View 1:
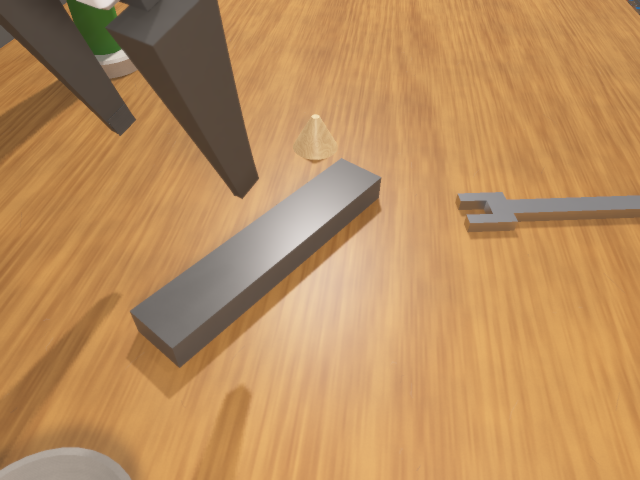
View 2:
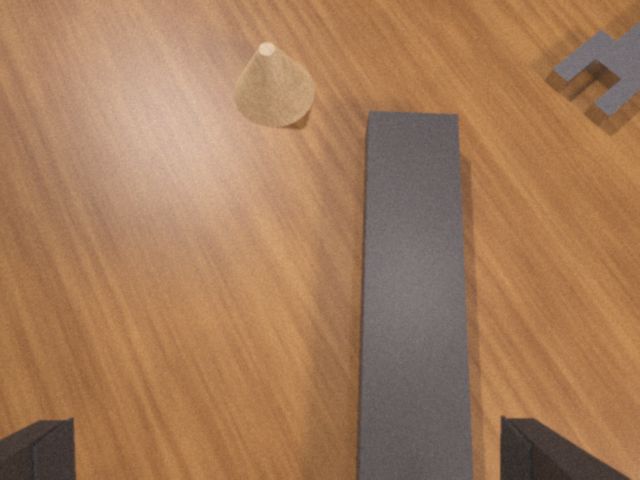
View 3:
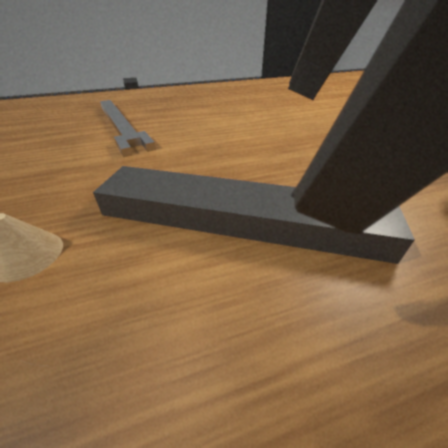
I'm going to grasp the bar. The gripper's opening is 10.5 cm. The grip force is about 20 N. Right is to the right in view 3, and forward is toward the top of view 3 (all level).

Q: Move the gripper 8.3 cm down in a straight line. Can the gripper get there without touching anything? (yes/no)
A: no
